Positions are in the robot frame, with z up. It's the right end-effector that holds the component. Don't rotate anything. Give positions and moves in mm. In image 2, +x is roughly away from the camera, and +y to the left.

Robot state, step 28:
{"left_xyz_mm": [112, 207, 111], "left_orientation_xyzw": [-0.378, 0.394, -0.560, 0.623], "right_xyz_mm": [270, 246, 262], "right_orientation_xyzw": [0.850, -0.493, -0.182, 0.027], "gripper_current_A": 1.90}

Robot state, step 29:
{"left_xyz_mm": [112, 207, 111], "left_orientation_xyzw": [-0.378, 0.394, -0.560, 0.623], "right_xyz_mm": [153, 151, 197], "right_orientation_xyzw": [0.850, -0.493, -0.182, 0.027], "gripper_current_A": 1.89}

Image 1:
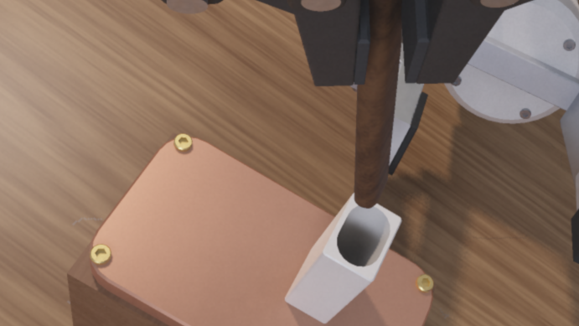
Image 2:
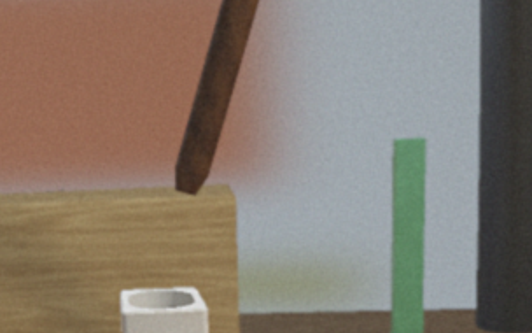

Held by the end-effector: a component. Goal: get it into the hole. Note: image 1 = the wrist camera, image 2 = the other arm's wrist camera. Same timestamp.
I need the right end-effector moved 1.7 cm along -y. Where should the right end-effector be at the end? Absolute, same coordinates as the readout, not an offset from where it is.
[153, 134, 197]

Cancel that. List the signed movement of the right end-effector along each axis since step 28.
[-117, -95, -65]
